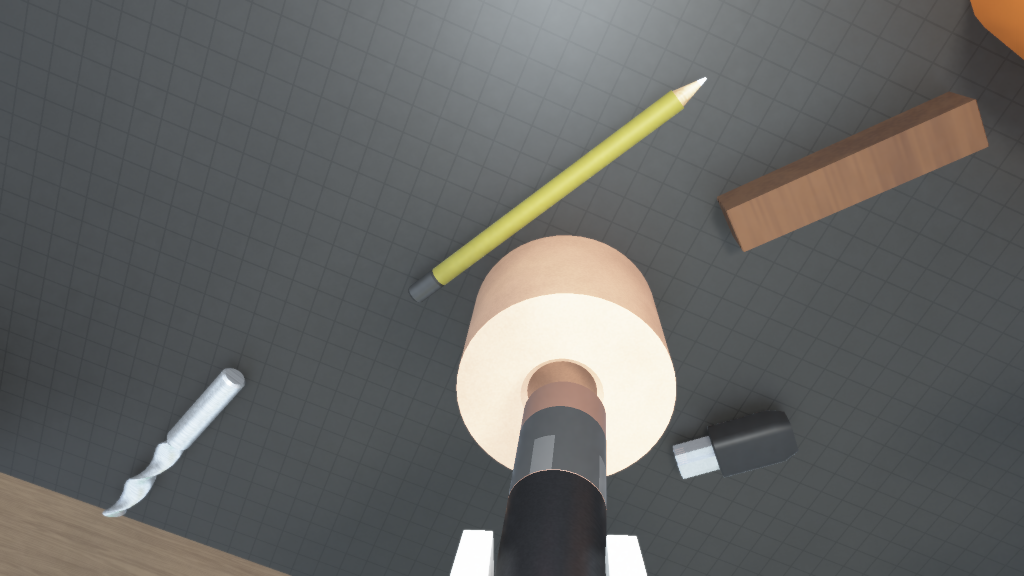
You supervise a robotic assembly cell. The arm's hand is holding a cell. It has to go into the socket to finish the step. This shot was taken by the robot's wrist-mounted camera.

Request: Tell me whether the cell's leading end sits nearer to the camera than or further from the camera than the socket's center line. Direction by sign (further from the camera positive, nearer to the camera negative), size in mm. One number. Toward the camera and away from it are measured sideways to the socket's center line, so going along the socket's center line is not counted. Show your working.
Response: Leading end at (564, 415), socket at (562, 395)
Gap along the axis ≈ 38.0 mm
Pushed straight in, it lands at (563, 345)
Its miss has a component of 49.3 px nearer to the camera
Scale that way ≈ 2.85 px/mm
Offset = 49.3 / 2.85 = 17.3 mm
Answer: -17.3
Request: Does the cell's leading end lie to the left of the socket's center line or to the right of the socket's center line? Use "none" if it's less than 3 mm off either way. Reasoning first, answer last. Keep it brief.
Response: Leading end at (564, 415), socket at (562, 395)
Gap along the axis ≈ 38.0 mm
Pushed straight in, it lands at (563, 345)
Its miss has a component of 2.2 px to the right
Scale that way ≈ 3.26 px/mm
Offset = 2.2 / 3.26 = 0.7 mm
Answer: none
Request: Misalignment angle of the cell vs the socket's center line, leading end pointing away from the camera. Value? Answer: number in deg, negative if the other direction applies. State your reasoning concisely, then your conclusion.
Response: Leading end at (564, 415)
50 mm back along its center line: (551, 565)
If it were straight, that would be at (566, 561)
The difference has a component of 4.1 px further from the camera
At about 4.02 px/mm, that's 4.1 / 4.02 = 1.0 mm
Its rear end leans asin(1.0 / 50) = 1° that way, so its leading end points nearer to the camera
Answer: -1
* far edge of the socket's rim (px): (562, 424)
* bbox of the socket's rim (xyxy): [527, 364, 597, 424]
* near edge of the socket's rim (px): (561, 364)
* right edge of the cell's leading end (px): (606, 417)
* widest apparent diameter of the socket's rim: 70 px
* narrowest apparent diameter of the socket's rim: 60 px
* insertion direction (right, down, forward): [0.06, -0.39, 0.92]
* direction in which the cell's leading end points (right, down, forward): [0.11, -0.41, 0.90]
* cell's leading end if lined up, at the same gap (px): (562, 471)
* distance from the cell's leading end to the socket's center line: 17.3 mm
